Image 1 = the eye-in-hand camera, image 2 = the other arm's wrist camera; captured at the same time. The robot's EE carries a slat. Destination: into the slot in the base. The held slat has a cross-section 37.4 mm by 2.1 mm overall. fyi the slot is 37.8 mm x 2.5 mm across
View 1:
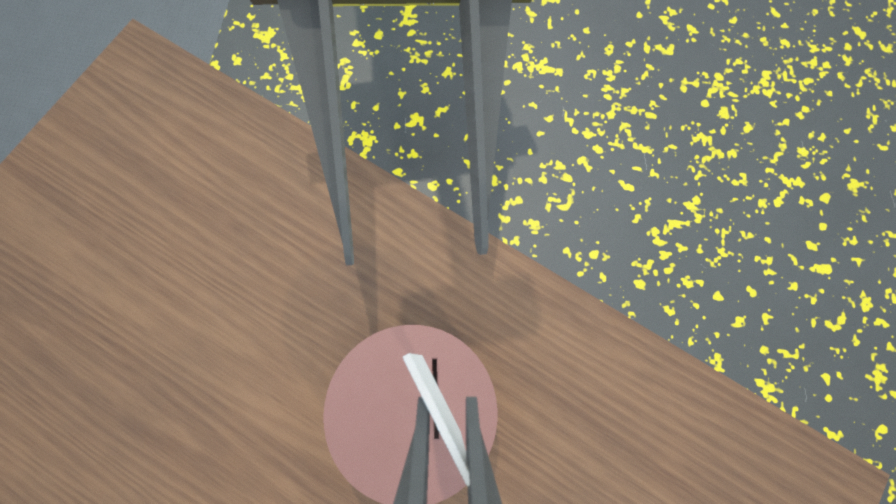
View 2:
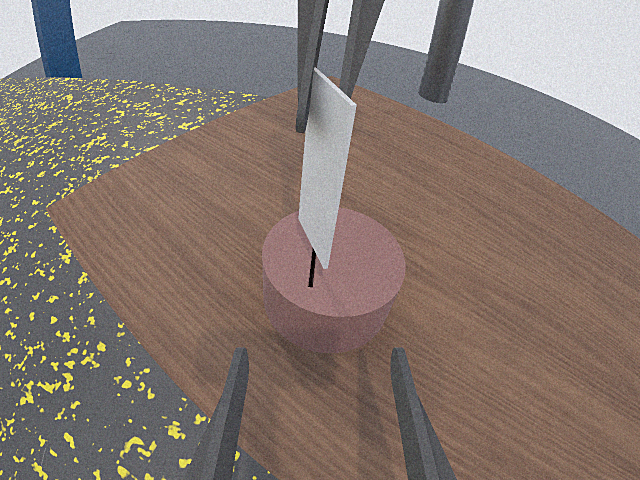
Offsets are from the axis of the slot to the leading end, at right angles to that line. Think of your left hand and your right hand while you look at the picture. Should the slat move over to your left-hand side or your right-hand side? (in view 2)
It should move over to the right-hand side.
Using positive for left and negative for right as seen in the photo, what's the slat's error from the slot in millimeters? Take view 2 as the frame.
+2 mm
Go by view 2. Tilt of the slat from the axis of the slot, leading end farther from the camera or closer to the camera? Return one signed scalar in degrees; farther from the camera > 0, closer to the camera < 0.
0
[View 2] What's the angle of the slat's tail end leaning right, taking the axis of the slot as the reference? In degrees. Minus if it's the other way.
0
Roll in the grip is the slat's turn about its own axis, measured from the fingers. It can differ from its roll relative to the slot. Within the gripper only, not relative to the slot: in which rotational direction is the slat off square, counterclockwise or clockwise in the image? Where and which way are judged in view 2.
Counterclockwise
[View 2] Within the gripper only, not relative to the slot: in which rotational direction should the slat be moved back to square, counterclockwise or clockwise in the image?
Clockwise
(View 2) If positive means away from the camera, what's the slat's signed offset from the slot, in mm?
-3 mm
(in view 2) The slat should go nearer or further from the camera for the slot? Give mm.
Further, 3 mm.
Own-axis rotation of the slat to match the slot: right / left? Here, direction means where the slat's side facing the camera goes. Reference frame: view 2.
Left
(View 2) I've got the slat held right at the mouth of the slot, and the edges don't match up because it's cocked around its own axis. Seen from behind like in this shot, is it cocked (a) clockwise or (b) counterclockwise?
b
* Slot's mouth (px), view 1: [435, 398]
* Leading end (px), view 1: [438, 393]
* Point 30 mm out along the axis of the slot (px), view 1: [434, 404]
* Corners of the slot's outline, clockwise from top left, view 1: [431, 358], [436, 358], [439, 439], [433, 439]
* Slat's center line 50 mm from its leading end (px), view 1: [438, 404]
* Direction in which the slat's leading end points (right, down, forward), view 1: [-0.01, 0.23, 0.97]
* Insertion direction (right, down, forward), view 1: [-0.01, 0.22, 0.98]
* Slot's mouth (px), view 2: [313, 260]
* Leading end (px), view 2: [312, 242]
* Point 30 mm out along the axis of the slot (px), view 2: [318, 221]
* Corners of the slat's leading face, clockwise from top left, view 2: [298, 219], [301, 218], [327, 268], [323, 269]
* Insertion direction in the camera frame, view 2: [-0.11, 0.69, 0.72]
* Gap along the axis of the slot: 1.8 cm
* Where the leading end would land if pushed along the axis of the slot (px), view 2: [309, 263]
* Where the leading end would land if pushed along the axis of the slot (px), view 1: [439, 390]
